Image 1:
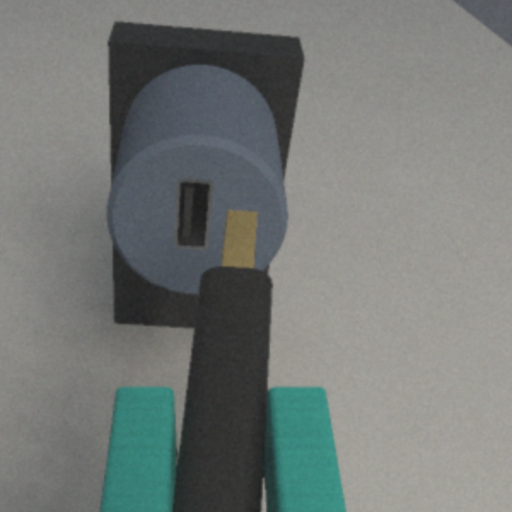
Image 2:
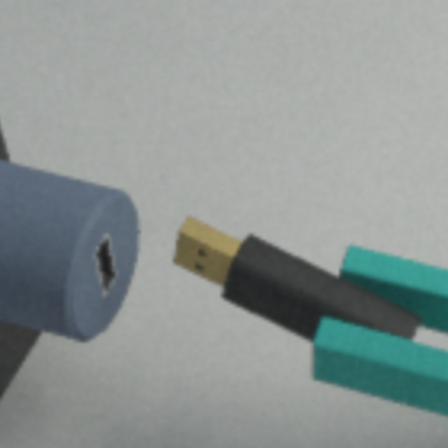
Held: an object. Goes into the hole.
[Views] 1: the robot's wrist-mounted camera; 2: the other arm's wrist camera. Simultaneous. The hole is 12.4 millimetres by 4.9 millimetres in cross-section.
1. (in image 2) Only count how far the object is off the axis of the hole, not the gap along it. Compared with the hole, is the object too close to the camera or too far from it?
Too far
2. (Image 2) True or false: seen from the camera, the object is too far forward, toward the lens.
False
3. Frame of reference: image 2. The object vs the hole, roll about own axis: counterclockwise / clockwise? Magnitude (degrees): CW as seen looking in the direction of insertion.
counterclockwise, 4°
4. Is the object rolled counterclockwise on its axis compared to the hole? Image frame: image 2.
yes
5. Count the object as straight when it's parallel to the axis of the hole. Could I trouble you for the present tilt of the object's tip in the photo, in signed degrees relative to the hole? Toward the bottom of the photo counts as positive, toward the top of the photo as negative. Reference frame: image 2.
-11°
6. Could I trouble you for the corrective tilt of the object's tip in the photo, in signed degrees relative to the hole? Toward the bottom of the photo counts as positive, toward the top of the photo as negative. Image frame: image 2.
+11°
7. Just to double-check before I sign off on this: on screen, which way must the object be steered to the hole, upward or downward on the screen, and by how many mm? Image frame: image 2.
Downward, 8.6 mm
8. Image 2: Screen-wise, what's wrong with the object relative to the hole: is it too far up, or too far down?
It's too far up on the screen.
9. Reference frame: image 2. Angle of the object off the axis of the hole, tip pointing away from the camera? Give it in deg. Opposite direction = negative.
-8
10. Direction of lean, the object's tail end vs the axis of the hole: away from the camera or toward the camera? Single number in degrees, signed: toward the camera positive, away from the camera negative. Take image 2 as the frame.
-8
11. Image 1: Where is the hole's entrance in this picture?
[193, 215]
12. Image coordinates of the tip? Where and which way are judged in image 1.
[241, 238]
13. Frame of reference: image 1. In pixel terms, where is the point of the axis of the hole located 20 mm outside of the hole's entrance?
[189, 285]
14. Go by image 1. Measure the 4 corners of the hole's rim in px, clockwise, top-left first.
[180, 181], [210, 183], [204, 247], [176, 245]
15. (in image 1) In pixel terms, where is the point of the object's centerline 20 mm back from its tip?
[232, 344]
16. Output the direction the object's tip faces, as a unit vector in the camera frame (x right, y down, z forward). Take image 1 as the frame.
[0.09, -0.83, 0.54]
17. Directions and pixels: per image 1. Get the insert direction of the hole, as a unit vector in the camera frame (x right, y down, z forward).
[0.01, -0.69, 0.72]
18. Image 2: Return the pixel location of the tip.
[180, 239]
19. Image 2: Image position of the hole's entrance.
[105, 264]
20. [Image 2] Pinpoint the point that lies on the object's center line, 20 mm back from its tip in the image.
[270, 283]
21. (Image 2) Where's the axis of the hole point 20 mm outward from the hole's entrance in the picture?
[199, 289]
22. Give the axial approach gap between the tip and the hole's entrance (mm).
13.3 mm
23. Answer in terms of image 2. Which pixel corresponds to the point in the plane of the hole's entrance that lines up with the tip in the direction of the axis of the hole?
[118, 223]
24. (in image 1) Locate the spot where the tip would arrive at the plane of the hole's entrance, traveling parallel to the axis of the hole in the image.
[238, 195]
